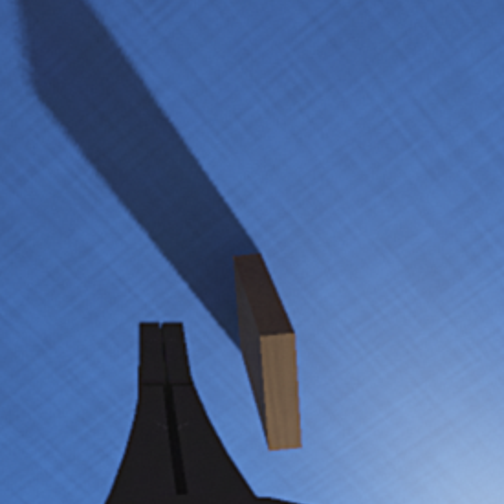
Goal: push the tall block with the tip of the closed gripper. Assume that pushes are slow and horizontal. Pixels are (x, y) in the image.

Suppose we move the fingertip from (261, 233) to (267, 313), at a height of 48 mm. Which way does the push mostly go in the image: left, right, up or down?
down

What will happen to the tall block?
It slides along with almost no turn.
